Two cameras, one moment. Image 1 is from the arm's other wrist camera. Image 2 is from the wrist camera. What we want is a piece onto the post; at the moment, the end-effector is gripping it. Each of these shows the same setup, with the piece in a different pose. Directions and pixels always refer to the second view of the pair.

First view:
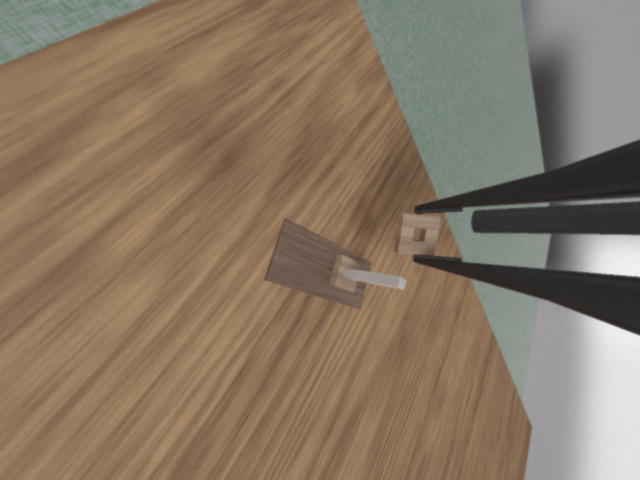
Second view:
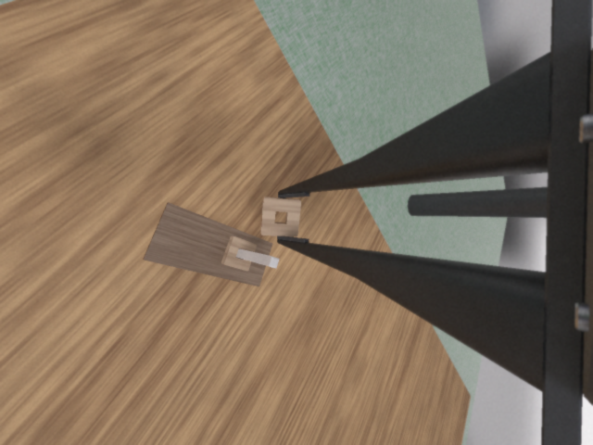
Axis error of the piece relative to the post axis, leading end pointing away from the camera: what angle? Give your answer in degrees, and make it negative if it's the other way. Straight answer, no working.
29
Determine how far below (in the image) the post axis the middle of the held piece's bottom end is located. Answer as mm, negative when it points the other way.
-29.2
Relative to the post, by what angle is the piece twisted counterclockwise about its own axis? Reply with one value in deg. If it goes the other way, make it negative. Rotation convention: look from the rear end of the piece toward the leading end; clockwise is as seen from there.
20
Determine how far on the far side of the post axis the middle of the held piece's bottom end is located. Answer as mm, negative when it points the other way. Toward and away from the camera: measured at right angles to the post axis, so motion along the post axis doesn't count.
-6.9
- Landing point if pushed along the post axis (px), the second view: (272, 216)

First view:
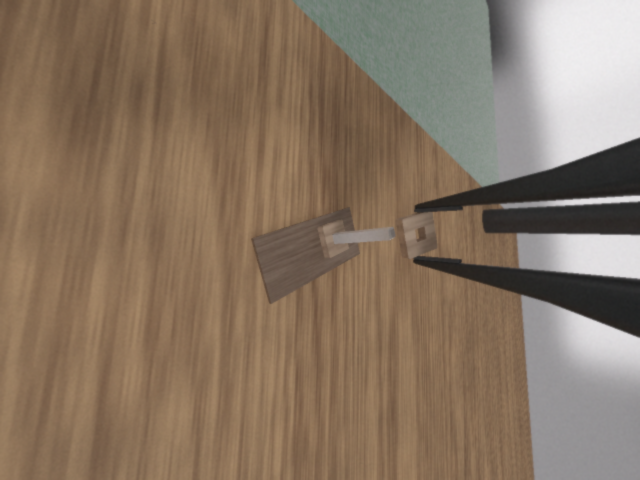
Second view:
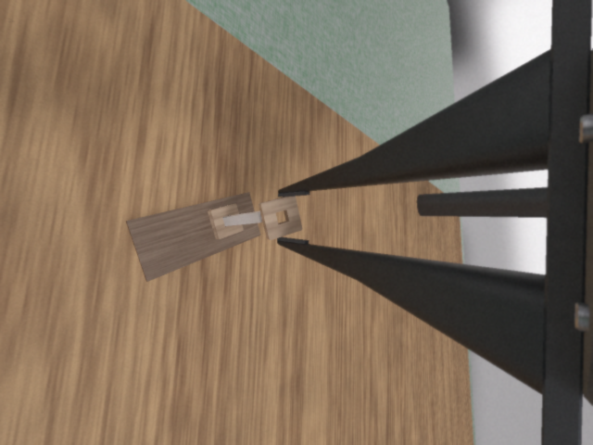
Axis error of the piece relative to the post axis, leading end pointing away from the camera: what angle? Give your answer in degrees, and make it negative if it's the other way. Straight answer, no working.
22
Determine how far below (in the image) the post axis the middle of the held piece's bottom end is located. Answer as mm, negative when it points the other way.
1.5
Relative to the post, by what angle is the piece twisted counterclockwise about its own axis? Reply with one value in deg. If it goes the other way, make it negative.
-1
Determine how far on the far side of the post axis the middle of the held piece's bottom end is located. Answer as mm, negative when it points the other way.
3.5
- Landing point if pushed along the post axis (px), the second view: (268, 218)

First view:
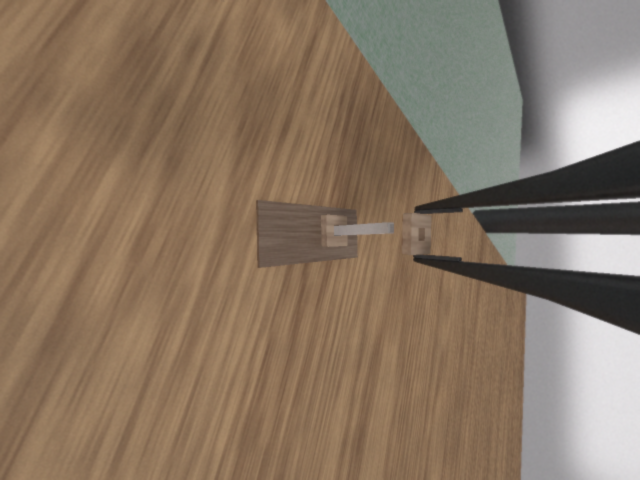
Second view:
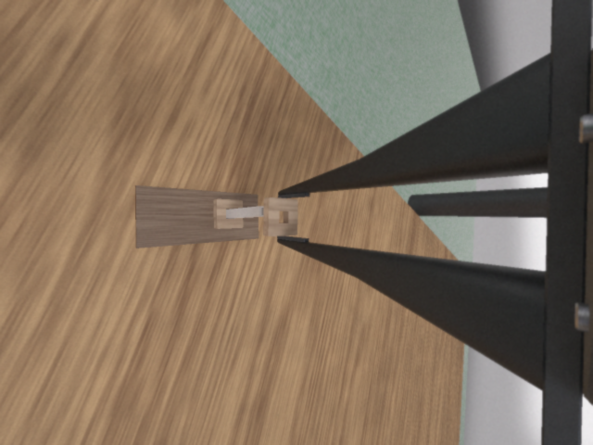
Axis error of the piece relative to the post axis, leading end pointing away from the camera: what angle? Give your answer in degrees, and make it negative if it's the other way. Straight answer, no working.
3
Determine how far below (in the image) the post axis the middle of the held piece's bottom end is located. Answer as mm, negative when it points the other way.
4.1
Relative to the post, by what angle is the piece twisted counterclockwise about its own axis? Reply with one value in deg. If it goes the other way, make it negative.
-1
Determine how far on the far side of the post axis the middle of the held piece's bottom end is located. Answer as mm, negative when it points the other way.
1.1
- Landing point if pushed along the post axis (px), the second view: (266, 217)
